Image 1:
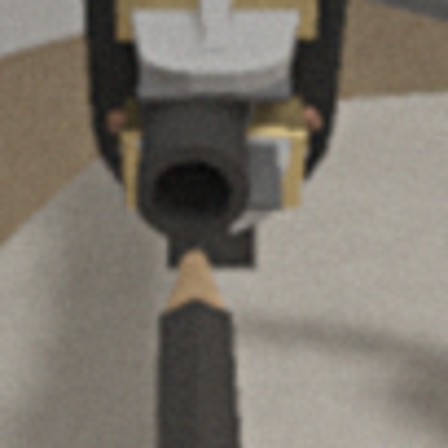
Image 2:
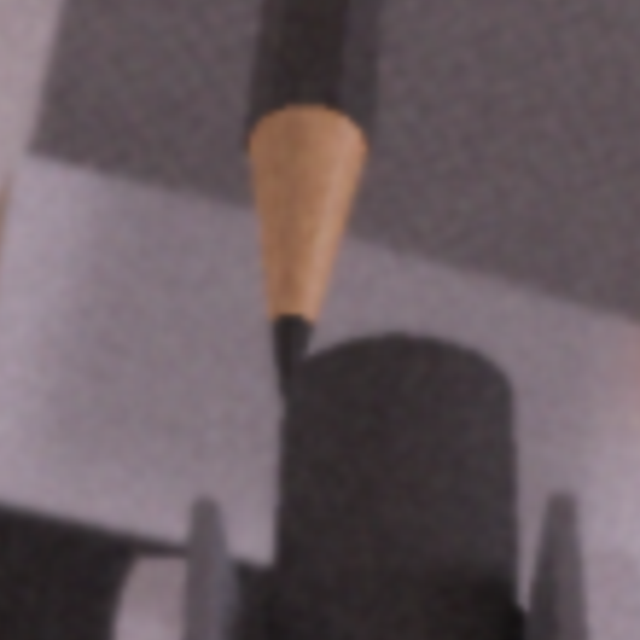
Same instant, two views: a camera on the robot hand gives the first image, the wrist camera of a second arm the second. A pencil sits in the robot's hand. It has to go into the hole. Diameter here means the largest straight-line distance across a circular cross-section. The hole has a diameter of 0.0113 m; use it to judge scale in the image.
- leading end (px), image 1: (193, 241)
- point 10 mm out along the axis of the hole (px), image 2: (400, 293)

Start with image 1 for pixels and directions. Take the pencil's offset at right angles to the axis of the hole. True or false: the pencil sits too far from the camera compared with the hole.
True

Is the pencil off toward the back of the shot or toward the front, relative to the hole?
Toward the back
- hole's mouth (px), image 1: (191, 194)
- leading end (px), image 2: (286, 396)
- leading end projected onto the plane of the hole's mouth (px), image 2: (286, 400)
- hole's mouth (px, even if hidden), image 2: (398, 403)
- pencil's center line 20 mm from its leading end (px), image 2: (304, 186)
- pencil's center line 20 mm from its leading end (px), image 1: (195, 313)
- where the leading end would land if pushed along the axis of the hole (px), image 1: (193, 240)
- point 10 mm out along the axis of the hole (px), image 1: (190, 226)

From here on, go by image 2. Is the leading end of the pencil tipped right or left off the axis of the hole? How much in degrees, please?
0 deg
